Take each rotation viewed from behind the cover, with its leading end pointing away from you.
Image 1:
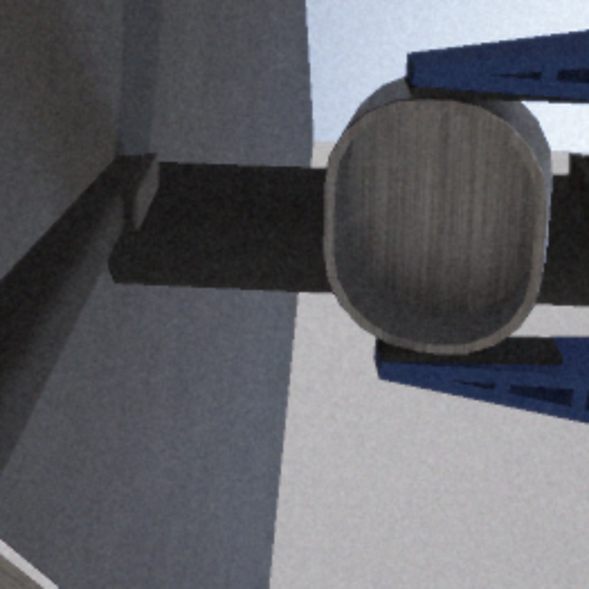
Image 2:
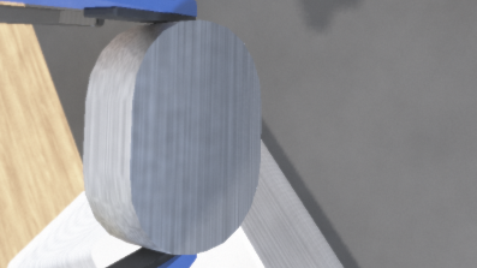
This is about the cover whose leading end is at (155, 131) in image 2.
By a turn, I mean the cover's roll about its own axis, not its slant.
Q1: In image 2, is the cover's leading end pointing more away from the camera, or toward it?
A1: Away
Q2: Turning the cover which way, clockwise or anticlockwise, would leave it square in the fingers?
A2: Anticlockwise
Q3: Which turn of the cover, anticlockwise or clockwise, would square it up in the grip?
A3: Anticlockwise
